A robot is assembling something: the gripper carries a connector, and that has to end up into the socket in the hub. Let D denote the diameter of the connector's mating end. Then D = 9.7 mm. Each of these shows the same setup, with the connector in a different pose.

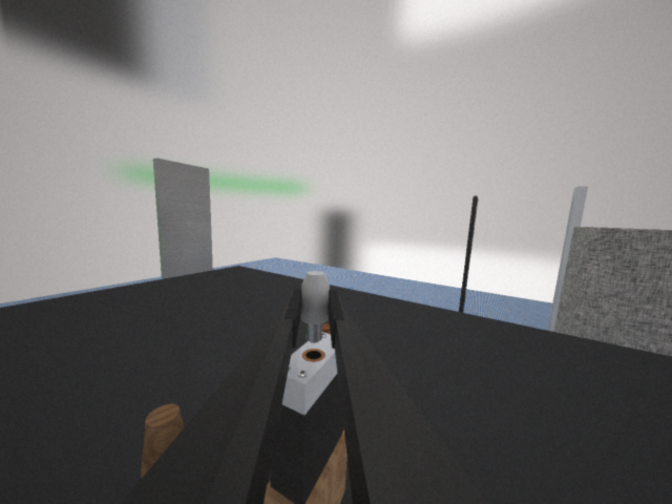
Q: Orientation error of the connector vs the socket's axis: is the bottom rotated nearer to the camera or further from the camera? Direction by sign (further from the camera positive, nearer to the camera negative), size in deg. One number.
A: 0
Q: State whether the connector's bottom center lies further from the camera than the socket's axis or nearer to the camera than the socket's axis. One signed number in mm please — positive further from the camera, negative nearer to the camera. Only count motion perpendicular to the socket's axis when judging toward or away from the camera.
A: -3

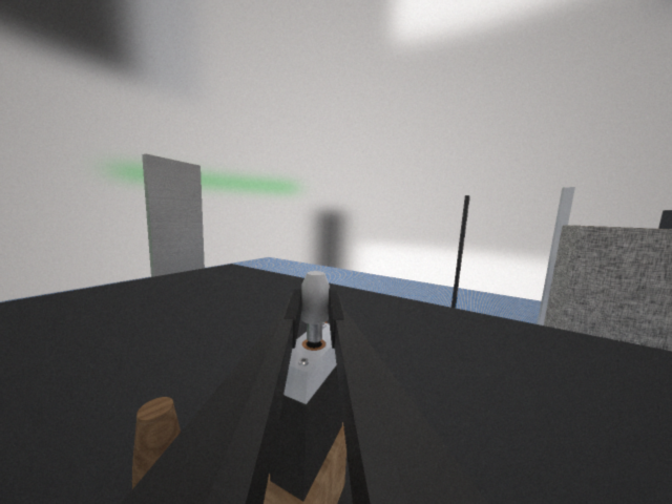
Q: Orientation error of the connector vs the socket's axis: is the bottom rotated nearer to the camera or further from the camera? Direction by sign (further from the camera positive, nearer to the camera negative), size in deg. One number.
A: 0
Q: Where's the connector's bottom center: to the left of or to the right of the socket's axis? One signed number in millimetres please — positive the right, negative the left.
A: 0
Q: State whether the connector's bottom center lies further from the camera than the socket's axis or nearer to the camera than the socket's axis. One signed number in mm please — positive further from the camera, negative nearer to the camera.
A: 0

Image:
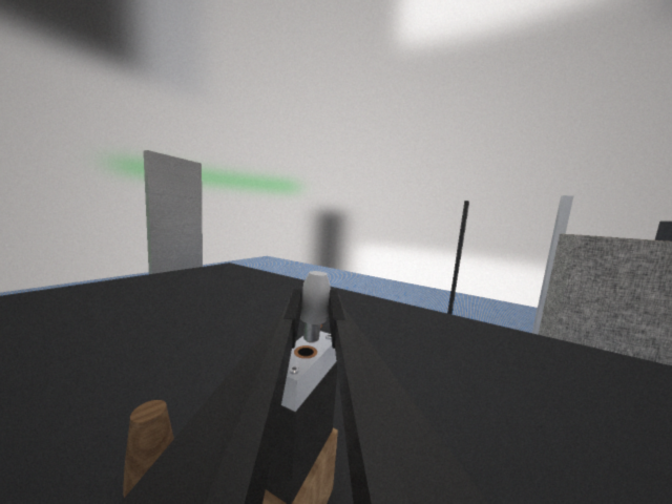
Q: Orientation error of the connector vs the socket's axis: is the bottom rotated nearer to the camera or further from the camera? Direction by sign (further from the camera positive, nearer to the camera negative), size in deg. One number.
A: 0
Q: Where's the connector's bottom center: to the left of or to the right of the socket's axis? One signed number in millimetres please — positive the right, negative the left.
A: 3
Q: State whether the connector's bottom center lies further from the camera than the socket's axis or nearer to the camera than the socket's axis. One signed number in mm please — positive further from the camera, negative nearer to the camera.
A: -3

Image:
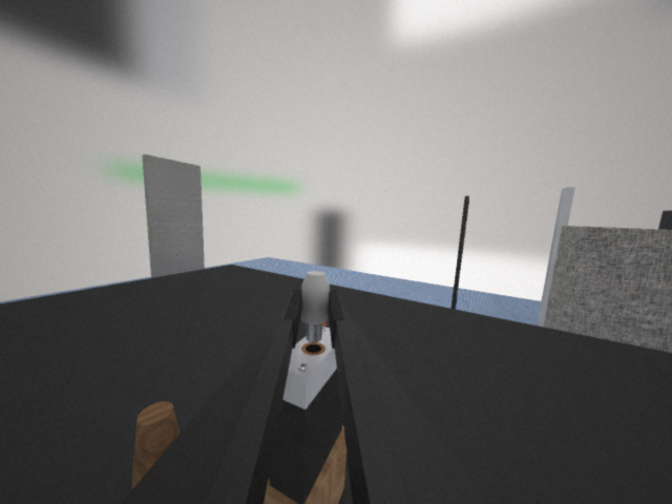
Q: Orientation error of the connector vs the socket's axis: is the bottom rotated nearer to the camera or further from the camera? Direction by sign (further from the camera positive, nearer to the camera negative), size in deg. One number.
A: 0
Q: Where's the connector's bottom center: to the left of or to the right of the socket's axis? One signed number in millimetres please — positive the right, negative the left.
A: 0
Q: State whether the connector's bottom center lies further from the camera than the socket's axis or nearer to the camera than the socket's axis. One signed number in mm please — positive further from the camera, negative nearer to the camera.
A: 0

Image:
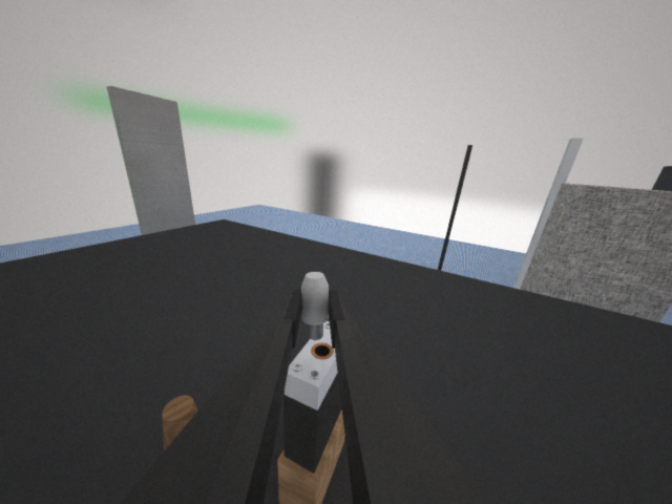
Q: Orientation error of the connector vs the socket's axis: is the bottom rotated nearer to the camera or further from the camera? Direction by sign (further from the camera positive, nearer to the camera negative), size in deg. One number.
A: -3
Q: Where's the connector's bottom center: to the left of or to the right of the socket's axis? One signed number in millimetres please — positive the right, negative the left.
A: -5
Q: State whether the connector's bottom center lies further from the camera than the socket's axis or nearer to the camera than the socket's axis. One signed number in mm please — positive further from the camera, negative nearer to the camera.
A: -1

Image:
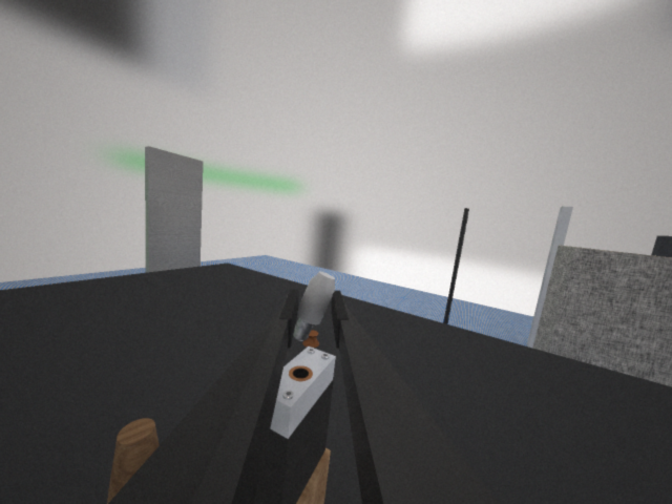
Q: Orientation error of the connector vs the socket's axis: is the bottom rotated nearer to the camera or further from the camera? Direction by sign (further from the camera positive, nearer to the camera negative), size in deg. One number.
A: 0
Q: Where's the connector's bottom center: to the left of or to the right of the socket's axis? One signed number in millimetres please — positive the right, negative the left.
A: -3
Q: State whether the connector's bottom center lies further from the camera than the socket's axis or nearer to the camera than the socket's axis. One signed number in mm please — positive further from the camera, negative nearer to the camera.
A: 2

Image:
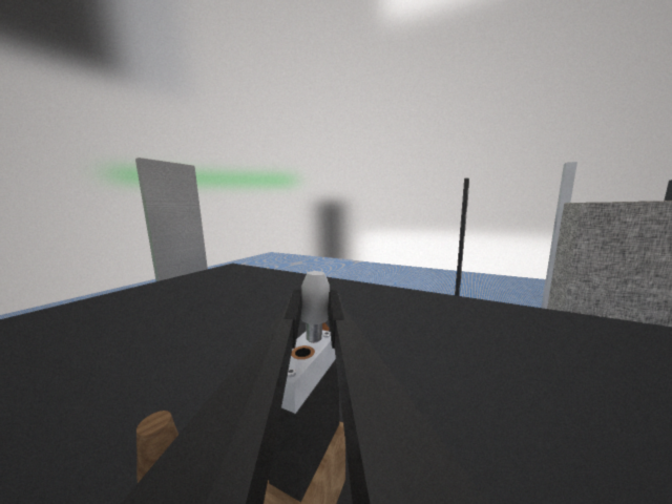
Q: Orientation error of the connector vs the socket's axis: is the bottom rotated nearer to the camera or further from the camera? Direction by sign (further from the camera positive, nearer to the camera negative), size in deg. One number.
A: -2
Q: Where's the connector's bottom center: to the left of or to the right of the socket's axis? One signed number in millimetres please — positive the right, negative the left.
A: 7
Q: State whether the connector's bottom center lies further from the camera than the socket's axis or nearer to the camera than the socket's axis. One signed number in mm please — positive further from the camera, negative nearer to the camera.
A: -3

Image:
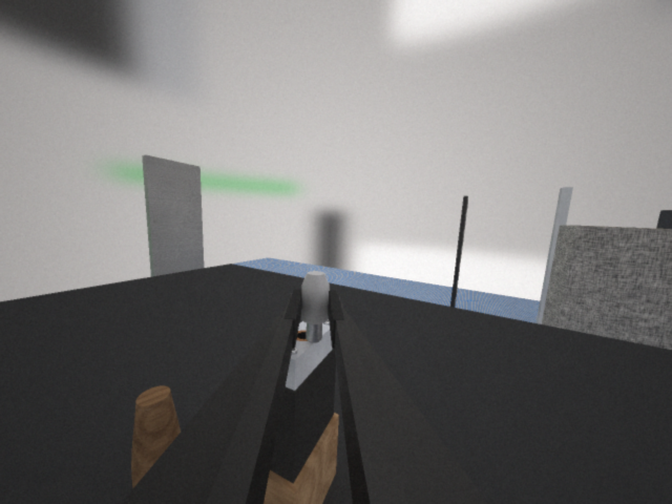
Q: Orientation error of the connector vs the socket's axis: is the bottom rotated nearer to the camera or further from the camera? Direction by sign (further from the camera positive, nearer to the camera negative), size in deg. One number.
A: 0
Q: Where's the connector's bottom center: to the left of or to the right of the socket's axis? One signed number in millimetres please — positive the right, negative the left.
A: 6
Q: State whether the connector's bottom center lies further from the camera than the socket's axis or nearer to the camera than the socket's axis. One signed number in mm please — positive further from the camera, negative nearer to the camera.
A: -9
